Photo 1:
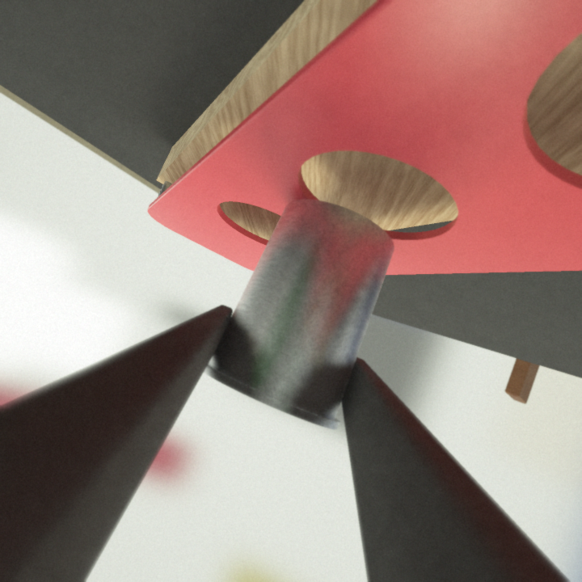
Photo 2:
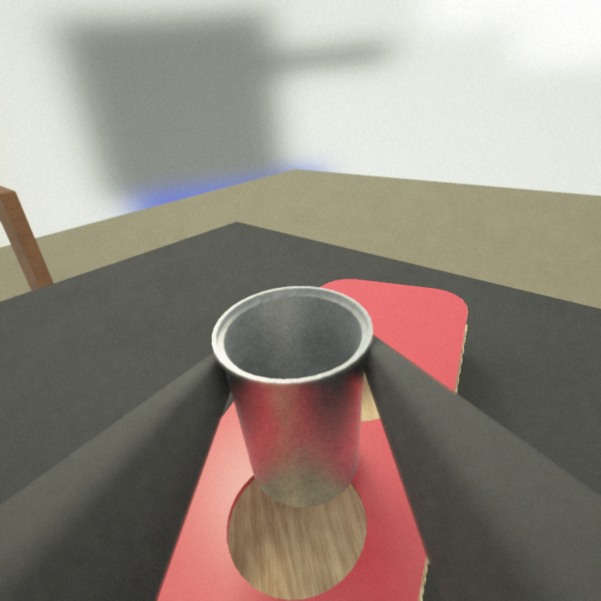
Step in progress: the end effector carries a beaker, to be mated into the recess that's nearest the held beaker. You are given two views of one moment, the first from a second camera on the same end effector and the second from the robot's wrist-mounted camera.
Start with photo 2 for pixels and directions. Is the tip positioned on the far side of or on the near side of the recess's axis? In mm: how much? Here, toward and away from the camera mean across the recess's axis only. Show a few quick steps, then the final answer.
Photo 2: tip at [304, 455], recess at [295, 517]
Photo 1: tip at [337, 232], recess at [373, 202]
Let g be the gap along the axis, d the offset away from photo 2's camera, and s the offset to the right in photo 2
s ≈ 6.2 mm
In photo 2 it looks 16.9 mm out along the axis: 0.49 g + 0.87 d - 0.04 s = 16.9
In photo 1 it looks 11.3 mm out along the axis: 0.89 g + 0.45 d - 0.02 s = 11.3
Solving: g = 4.0 mm, d = 17.5 mm
So: 17.5 mm to the far side
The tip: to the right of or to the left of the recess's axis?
right
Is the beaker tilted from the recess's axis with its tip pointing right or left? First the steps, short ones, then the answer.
Tip at [304, 455]
50 mm back along its center line: [292, 334]
If it were straight, that would be at [284, 335]
The difference has a component of 7.7 px right
At about 3.83 px/mm, that's 7.7 / 3.83 = 2.0 mm
Its tail end leans asin(2.0 / 50) = 2° that way, so its tip points left
So: left
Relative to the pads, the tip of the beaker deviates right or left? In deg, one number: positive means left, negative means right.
2
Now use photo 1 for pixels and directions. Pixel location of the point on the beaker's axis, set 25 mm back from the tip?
[306, 307]
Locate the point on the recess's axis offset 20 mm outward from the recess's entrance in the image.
[347, 272]
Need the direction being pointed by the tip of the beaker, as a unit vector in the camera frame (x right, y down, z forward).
[0.39, -0.90, 0.18]
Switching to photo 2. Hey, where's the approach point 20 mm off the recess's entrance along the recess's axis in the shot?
[287, 477]
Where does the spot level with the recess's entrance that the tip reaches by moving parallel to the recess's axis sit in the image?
[305, 463]
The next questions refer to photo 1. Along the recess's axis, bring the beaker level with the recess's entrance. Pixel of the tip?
[342, 220]
